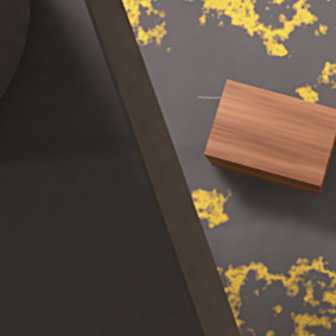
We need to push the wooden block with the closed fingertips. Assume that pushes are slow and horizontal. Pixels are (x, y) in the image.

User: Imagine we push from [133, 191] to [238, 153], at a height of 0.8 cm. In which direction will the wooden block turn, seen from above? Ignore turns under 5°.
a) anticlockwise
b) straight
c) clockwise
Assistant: b

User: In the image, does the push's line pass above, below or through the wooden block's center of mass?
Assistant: Through it

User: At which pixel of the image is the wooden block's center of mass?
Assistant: [274, 139]

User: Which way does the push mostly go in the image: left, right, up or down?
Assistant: right
